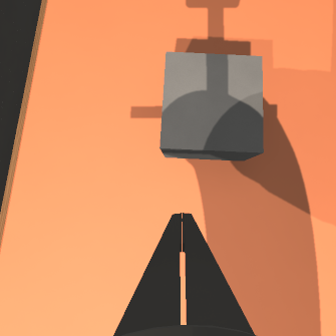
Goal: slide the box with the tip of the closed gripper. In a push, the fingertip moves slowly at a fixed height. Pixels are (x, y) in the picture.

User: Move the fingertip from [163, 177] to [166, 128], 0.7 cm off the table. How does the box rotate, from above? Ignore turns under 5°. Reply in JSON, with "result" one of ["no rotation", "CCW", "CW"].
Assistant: {"result": "CW"}
